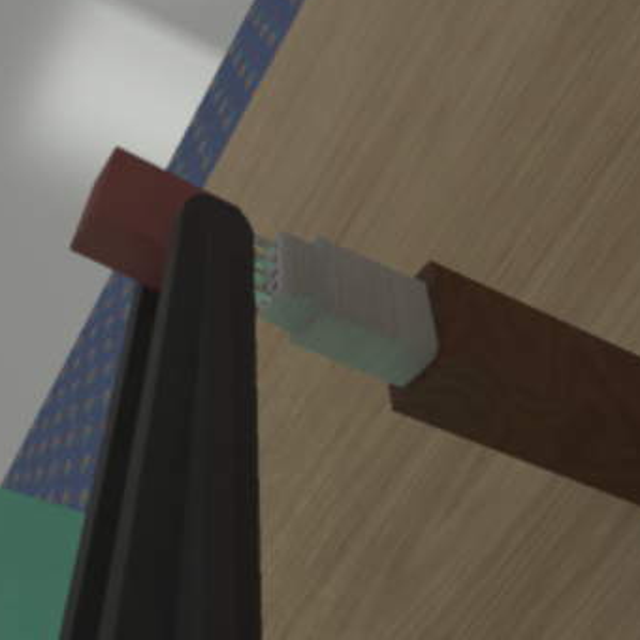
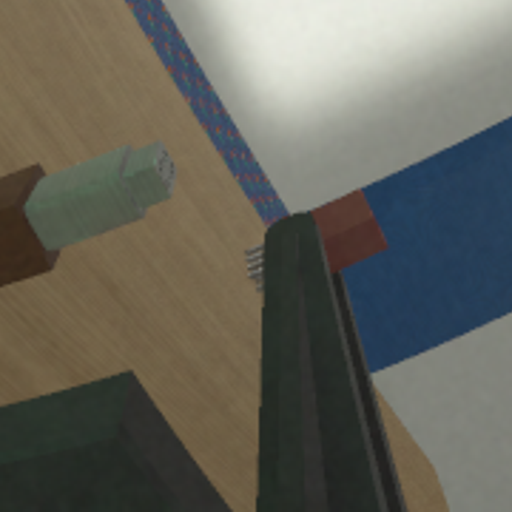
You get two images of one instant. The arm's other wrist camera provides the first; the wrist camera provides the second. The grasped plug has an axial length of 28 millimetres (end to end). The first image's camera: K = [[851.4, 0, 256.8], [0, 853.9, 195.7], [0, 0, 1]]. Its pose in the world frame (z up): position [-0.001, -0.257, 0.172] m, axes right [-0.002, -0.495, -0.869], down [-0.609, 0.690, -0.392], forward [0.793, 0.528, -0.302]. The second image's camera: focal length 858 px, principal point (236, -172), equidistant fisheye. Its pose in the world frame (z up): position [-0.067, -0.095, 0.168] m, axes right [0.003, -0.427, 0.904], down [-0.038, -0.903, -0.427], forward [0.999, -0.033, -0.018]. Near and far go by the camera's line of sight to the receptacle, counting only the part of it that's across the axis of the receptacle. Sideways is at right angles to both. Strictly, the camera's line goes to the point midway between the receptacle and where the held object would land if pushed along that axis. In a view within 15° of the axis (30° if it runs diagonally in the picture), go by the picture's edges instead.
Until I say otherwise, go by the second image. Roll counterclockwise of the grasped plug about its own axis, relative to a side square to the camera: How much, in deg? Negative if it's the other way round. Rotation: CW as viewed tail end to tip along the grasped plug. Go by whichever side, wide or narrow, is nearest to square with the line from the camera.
28
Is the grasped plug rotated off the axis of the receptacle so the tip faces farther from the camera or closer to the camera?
closer
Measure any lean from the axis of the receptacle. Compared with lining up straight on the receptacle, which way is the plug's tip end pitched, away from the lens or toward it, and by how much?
Toward the lens, 4°
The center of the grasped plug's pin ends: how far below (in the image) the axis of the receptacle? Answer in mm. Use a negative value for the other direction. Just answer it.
28
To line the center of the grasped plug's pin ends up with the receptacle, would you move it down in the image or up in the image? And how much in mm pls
28 mm up
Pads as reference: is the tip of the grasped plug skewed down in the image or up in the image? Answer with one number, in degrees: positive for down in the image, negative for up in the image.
-1
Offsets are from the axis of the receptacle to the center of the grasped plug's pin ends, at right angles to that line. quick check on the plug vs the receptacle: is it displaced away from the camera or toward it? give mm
toward the camera, 15 mm
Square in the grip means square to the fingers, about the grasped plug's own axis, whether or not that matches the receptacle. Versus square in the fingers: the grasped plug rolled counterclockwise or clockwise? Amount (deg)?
0°
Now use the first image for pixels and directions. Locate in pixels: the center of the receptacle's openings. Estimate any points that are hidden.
(269, 273)
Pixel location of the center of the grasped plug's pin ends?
(266, 279)
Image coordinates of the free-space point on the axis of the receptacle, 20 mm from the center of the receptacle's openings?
(172, 232)
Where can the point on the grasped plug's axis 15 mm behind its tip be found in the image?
(174, 235)
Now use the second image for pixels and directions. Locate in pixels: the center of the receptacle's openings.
(166, 167)
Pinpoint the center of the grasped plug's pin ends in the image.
(251, 271)
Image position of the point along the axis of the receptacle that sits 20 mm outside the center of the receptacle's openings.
(245, 135)
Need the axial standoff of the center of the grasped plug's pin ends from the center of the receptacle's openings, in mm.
12
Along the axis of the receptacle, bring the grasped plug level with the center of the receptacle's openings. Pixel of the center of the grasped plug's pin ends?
(198, 291)
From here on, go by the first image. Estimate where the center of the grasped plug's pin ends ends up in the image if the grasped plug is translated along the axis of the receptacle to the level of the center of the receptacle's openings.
(335, 308)
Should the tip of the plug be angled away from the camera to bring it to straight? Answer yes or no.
yes
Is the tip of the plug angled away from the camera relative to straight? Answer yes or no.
no
